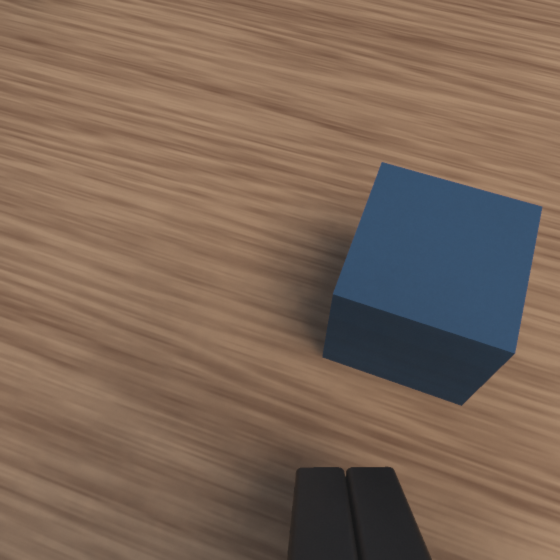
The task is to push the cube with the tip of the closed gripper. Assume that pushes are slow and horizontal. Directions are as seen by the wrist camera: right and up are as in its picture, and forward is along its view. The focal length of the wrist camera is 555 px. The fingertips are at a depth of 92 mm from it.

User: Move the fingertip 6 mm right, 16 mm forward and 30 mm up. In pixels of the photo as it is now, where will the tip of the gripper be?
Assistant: (365, 307)

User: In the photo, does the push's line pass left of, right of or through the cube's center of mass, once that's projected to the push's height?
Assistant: Left of it

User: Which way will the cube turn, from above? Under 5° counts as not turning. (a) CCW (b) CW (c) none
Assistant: b
